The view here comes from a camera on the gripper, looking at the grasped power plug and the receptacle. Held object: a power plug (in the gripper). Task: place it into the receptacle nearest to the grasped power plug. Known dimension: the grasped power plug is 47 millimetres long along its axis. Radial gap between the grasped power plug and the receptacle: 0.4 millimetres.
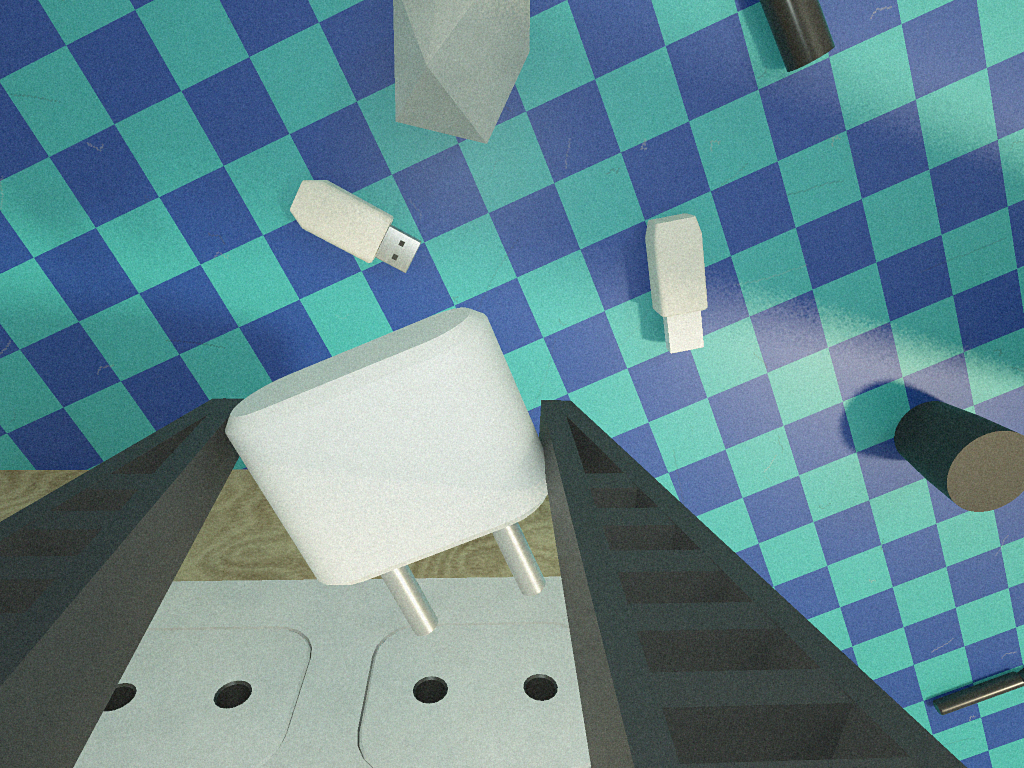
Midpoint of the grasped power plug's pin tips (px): [480, 608]
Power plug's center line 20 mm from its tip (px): [429, 511]
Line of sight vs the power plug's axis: 53.8 degrees
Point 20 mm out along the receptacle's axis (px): [487, 592]
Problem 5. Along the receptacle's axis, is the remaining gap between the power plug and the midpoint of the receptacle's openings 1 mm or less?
No
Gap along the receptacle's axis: 16.7 mm
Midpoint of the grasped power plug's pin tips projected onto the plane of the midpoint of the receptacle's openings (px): [479, 687]
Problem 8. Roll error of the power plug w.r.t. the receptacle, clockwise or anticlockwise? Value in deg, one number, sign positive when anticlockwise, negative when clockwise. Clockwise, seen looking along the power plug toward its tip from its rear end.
0.0
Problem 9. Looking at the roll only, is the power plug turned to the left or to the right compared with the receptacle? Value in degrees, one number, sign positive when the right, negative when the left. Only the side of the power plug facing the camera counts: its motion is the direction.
0.0
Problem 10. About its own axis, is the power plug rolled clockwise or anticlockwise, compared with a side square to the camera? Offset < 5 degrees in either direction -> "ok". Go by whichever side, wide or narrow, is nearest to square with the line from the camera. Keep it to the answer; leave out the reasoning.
Clockwise
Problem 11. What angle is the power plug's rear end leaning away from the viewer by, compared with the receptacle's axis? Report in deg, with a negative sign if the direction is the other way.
-1.2
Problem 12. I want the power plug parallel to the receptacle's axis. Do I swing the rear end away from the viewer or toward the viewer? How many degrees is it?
1.2 degrees away
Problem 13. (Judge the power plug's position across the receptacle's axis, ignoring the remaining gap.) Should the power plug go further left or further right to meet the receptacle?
right
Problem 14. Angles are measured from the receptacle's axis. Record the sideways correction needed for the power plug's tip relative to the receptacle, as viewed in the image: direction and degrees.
Left, 23.5°
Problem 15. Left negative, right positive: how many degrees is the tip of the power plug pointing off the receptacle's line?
23.5°
